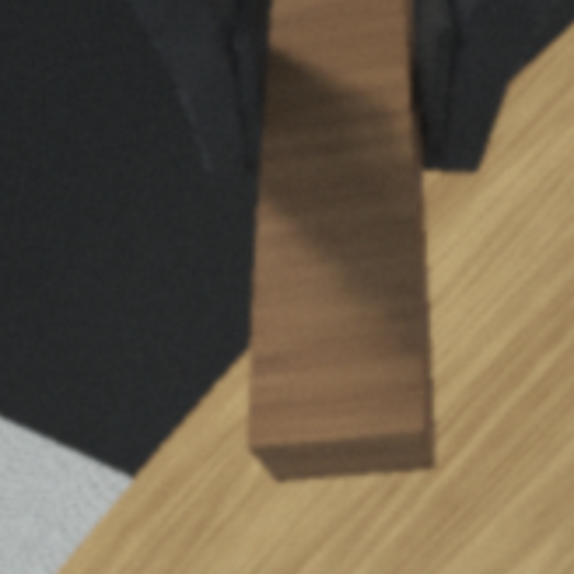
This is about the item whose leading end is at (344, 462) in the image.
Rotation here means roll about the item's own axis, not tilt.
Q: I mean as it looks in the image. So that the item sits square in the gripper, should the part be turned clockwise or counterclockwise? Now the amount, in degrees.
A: 12 degrees clockwise

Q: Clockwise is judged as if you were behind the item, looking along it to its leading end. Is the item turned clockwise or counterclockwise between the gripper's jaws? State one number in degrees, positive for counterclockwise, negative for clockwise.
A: -12

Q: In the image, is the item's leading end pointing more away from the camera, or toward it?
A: Toward
